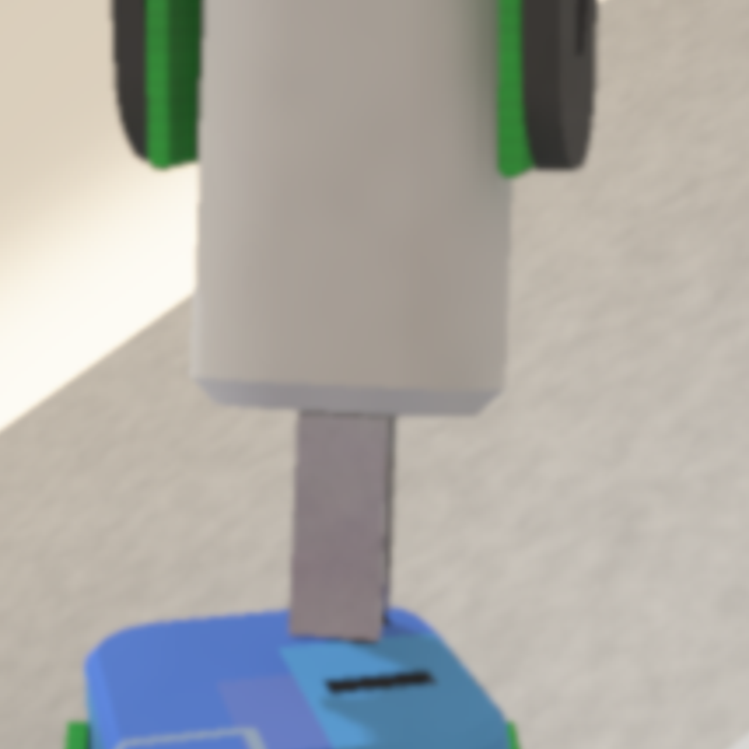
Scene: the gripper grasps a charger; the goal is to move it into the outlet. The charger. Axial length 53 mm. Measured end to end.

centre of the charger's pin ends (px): (341, 626)
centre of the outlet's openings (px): (359, 651)
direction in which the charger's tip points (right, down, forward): [-0.04, 1.00, -0.06]
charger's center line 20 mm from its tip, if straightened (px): (331, 356)
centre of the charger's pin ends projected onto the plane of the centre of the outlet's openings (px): (342, 652)
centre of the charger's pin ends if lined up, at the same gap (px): (358, 624)

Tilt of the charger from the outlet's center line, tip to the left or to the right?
left

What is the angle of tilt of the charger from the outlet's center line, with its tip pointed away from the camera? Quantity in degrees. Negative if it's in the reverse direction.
-10

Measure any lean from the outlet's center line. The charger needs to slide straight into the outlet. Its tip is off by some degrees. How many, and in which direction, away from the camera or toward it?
10 degrees, toward the camera.

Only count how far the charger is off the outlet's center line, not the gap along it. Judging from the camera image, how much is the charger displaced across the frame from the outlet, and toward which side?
1.2 mm toward the left

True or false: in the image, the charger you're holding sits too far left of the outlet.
True

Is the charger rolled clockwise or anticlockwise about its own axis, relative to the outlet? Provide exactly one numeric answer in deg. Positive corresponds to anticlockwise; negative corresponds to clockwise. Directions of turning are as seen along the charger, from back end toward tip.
-17

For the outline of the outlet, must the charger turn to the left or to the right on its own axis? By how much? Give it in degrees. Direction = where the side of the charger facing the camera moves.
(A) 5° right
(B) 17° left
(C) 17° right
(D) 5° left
C

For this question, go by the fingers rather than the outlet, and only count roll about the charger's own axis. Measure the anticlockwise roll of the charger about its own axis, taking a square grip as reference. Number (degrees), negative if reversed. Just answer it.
+12

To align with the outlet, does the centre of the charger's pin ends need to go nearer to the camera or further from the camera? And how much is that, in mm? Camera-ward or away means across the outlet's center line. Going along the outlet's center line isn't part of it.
0.2 mm further
